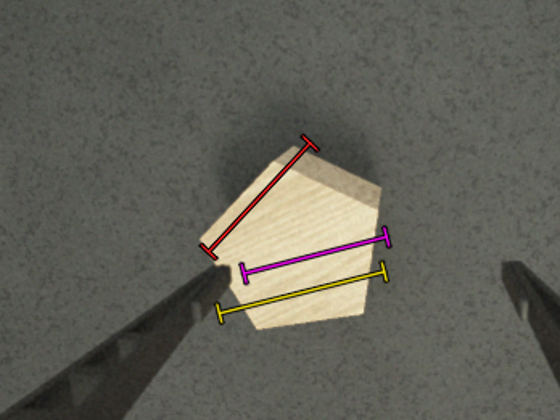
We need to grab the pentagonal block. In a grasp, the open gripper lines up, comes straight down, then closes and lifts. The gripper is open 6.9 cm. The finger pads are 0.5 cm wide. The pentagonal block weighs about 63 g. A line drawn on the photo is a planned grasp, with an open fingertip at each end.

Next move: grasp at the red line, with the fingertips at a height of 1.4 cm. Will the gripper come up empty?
No
